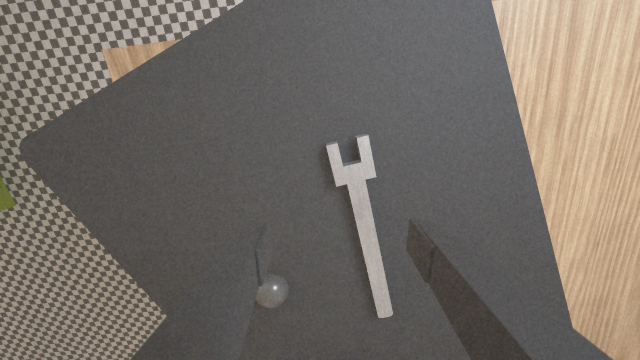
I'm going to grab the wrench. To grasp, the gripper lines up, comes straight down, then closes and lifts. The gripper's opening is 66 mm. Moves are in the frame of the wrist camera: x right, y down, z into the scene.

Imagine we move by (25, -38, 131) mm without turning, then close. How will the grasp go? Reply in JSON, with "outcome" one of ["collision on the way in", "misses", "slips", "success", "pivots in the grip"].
{"outcome": "pivots in the grip"}
